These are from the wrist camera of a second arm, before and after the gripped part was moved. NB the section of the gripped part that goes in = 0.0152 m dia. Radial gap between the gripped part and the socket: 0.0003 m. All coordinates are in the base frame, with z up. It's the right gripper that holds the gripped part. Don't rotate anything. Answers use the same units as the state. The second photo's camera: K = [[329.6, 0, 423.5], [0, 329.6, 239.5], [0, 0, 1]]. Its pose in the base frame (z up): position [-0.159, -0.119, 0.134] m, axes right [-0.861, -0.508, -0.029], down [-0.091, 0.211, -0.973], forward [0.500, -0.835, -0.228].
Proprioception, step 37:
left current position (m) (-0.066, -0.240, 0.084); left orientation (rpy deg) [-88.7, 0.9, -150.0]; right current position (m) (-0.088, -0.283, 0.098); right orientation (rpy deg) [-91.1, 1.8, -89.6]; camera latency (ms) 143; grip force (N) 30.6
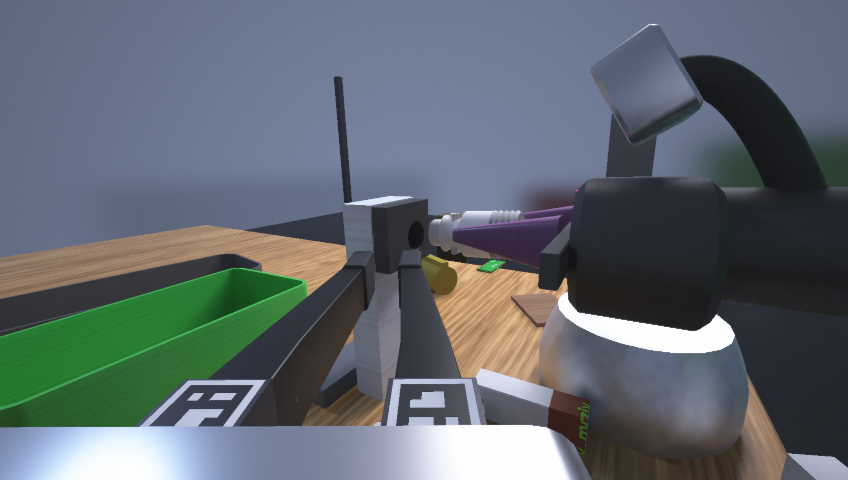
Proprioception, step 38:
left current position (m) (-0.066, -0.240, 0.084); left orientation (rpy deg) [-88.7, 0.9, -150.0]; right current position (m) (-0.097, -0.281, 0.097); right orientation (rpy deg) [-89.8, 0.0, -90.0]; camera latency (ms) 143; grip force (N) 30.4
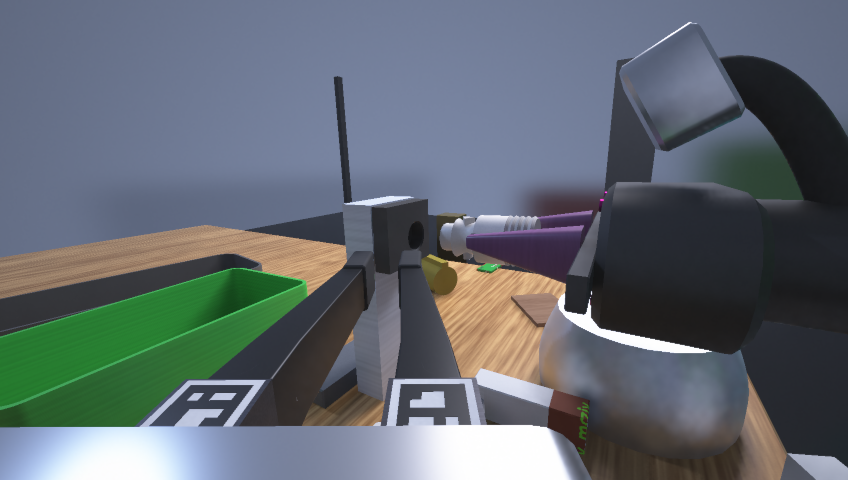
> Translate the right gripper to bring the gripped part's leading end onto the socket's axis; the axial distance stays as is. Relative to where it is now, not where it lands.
(0.000, 0.005, 0.000)

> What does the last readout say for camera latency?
143 ms
